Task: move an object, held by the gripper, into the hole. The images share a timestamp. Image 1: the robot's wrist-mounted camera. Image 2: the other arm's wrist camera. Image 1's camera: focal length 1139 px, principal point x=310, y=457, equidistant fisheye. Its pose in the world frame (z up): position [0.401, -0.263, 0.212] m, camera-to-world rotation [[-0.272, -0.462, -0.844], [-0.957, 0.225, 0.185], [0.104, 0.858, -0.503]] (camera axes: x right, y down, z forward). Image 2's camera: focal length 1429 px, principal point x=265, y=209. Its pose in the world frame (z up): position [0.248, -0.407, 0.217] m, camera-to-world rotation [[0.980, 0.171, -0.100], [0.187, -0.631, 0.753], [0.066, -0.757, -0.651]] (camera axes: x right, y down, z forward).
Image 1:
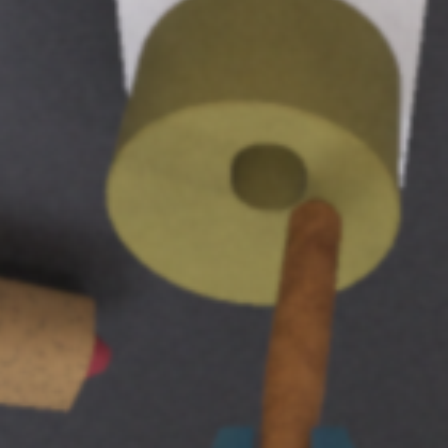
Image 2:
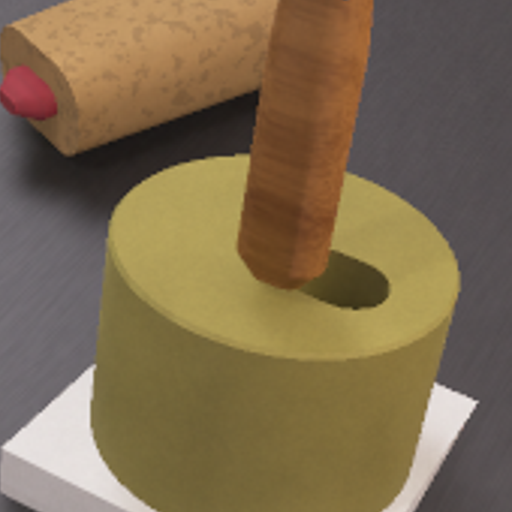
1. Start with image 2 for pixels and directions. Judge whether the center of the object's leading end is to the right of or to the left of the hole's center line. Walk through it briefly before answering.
Leading end at x=277, y=276, hole at x=334, y=277
Gap along the axis ≈ 3.2 mm
Pushed straight in, it lands at x=274, y=291
Its miss has a component of 55.6 px to the left
Scale that way ≈ 5.85 px/mm
Offset = 55.6 / 5.85 = 9.5 mm
So: left
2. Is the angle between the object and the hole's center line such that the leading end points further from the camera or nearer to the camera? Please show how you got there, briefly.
If it were straight, the object would be seen about 56° from end-on
It's seen about 58° from end-on
Its rear end leans 58 - 56 = 2° further from the camera, so its leading end points nearer to the camera
So: nearer
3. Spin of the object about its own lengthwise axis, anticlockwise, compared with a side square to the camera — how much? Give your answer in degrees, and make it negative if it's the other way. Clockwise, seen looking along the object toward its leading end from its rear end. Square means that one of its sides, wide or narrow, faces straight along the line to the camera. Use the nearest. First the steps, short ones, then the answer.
Across its leading end, its midline runs from x=253, y=266 to x=302, y=285
Square to the camera, that would run from x=250, y=271 to x=305, y=281
So it's rolled about 21° clockwise
So: -21
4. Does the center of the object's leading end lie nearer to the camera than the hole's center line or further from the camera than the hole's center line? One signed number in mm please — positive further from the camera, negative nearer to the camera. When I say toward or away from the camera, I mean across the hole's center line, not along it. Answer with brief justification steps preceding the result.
Image 2: leading end at x=277, y=276, hole at x=334, y=277
Image 1: leading end at x=317, y=213, hole at x=268, y=178
Let g be the gap along the axis, d the offset away from image 2's camera, and s the offset to the right in image 2
s ≈ -9.5 mm
In image 2 it looks -1.8 mm out along the axis: 0.83 g + 0.56 d + 0.01 s = -1.8
In image 1 it looks 10.9 mm across the axis (right is positive): -0.91 d - 0.41 s = 10.9
Solving: g = 3.1 mm, d = -7.7 mm
So: -7.7
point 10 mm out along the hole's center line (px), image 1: x=264, y=213
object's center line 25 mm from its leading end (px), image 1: x=304, y=309
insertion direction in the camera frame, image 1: [0.06, -0.86, 0.51]
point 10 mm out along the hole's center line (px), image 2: x=344, y=229
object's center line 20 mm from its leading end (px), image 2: x=296, y=172
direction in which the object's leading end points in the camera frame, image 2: [-0.15, 0.86, 0.49]
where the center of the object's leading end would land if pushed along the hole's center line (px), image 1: x=318, y=202
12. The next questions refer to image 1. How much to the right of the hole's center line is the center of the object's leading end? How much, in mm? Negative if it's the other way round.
10.7
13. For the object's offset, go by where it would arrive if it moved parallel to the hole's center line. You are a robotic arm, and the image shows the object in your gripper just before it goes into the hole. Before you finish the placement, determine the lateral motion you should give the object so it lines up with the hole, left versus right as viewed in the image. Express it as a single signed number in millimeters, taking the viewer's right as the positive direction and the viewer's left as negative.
-10.7 mm
